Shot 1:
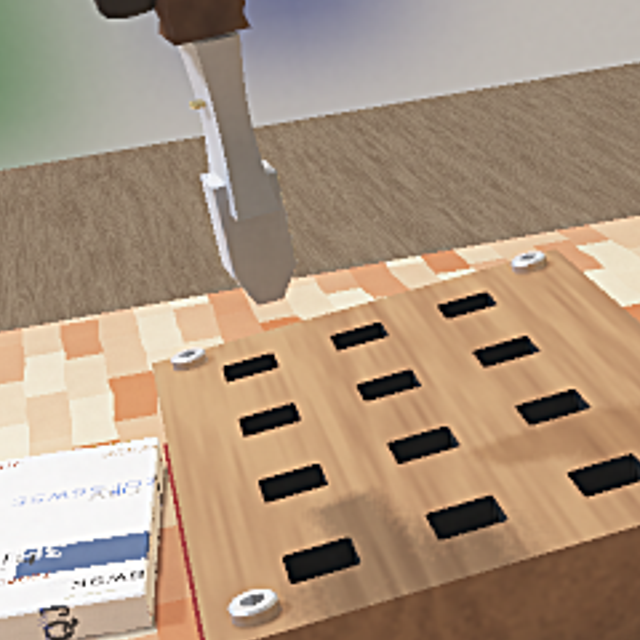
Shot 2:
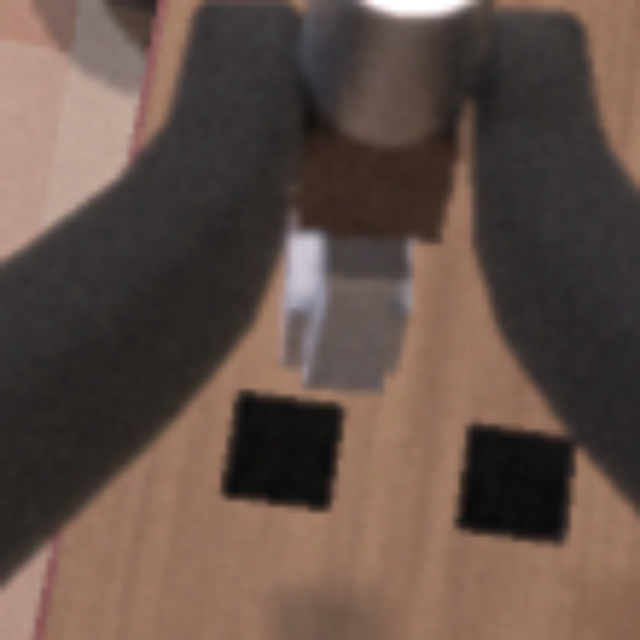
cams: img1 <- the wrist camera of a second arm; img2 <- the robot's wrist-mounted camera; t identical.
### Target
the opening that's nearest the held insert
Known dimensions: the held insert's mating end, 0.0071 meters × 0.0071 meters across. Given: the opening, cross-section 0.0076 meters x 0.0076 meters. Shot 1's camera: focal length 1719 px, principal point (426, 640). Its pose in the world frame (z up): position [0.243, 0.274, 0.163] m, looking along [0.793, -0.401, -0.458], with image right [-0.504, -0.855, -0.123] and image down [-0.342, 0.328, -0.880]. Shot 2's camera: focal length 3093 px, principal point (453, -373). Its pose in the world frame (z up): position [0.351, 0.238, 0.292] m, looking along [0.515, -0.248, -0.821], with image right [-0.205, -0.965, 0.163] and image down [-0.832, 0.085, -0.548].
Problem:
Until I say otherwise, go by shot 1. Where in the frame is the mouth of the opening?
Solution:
(292, 482)
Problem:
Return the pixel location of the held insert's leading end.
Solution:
(268, 298)
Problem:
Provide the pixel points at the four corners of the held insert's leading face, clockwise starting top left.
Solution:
(252, 299), (278, 291), (284, 298), (257, 306)
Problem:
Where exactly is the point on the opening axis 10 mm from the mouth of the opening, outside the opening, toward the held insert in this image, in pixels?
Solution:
(269, 403)
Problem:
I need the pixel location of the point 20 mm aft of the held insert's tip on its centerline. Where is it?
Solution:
(224, 116)
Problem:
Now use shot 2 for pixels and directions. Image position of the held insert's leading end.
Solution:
(337, 337)
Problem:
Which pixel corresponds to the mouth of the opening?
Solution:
(283, 450)
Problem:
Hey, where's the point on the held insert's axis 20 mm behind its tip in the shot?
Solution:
(360, 213)
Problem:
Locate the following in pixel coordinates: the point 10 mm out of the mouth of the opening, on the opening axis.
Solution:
(285, 396)
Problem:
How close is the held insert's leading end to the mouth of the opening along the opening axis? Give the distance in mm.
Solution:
21.6 mm
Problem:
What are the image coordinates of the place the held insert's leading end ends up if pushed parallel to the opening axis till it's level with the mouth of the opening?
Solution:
(326, 458)
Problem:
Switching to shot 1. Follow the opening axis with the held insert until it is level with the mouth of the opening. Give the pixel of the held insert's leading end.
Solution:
(317, 475)
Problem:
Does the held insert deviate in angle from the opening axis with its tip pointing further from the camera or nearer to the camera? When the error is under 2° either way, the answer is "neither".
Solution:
neither
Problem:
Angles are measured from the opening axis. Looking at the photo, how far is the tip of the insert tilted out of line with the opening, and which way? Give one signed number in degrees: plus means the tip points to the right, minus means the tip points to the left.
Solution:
-2°
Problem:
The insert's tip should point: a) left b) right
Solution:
b
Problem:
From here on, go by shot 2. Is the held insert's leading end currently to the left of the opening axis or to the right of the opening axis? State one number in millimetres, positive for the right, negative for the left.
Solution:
3.0
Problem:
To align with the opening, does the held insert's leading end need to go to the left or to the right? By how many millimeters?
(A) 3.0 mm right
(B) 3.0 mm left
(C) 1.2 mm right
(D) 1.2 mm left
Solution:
B
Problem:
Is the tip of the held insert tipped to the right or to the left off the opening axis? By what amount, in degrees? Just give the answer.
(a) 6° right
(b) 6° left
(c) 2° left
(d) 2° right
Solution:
c
